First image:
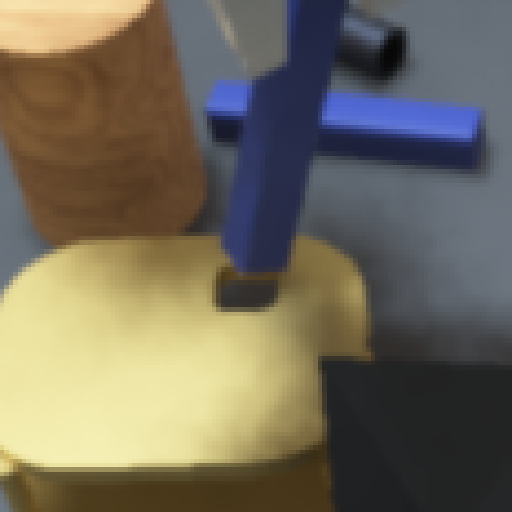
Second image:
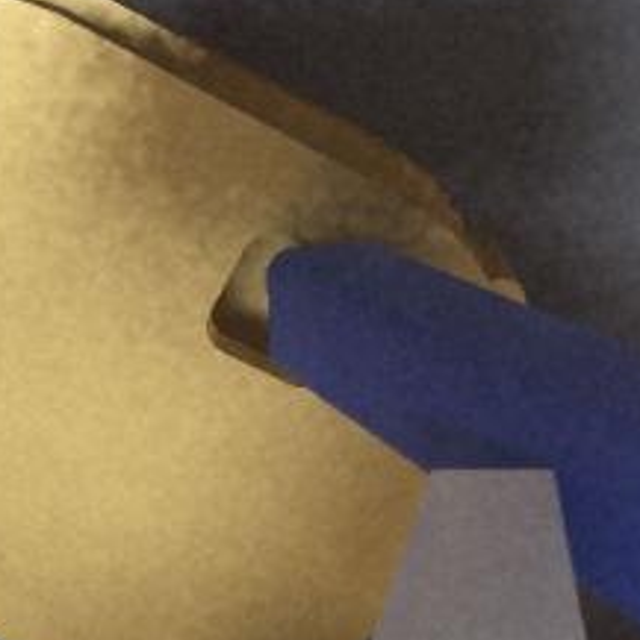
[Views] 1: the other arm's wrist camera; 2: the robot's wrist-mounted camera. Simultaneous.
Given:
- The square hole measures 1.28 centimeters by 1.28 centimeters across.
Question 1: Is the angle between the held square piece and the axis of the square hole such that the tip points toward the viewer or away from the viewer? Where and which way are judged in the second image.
Away

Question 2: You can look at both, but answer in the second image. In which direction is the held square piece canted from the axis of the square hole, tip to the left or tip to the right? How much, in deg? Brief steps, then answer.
Tip at (326, 304)
30 mm back along its center line: (494, 396)
If it were straight, that would be at (331, 437)
The difference has a component of 164.5 px to the right
At about 14.45 px/mm, that's 164.5 / 14.45 = 11.4 mm
Its back end leans asin(11.4 / 30) = 22° that way, so its tip points to the left
Answer: Left, 22°

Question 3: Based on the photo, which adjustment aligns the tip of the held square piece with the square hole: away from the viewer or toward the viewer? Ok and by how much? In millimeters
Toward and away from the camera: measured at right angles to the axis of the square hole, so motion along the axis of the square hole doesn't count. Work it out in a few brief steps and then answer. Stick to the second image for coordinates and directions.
The second image: tip at (326, 304), square hole at (288, 312)
The first image: tip at (254, 257), square hole at (246, 287)
Let g be the gap along the axis, d the offset away from the second image's camera, and s the offset to the right in the second image
s ≈ 3.5 mm
In the second image it looks -0.8 mm out along the axis: 0.31 g + 0.95 d - 0.04 s = -0.8
In the first image it looks 5.4 mm out along the axis: 0.7 g - 0.69 d + 0.18 s = 5.4
Solving: g = 4.6 mm, d = -2.2 mm
Answer: Away, 2.2 mm

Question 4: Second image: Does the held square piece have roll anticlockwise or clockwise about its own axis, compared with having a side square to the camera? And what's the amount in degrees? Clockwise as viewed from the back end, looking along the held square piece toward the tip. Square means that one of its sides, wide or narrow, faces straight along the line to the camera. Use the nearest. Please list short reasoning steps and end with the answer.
Across its tip, its midline runs from (324, 243) to (329, 365)
Square to the camera, that would run from (357, 250) to (296, 360)
So it's rolled about 34° anticlockwise
Answer: Anticlockwise, 34°

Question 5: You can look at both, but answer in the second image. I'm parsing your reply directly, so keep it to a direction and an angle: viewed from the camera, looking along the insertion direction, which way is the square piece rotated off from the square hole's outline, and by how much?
counterclockwise 30°

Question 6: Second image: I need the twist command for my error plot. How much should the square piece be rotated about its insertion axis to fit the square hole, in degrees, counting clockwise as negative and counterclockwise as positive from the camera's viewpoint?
-30°
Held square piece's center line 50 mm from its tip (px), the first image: (303, 20)
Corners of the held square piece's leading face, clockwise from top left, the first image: (216, 243), (267, 238), (292, 271), (240, 276)
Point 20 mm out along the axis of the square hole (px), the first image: (229, 213)
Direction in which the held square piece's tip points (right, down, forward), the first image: [-0.25, 0.72, 0.64]
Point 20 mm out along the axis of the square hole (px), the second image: (283, 389)
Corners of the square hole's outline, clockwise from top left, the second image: (258, 222), (381, 285), (316, 397), (195, 339)
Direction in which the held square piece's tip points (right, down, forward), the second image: [-0.46, -0.21, 0.86]
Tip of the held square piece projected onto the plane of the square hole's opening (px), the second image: (326, 290)
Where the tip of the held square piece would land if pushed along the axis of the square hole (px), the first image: (257, 273)

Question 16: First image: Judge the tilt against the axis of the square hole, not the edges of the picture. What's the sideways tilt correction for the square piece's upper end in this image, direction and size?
Left, 20°

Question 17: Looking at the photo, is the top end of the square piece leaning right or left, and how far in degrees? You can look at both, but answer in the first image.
Right, 20°
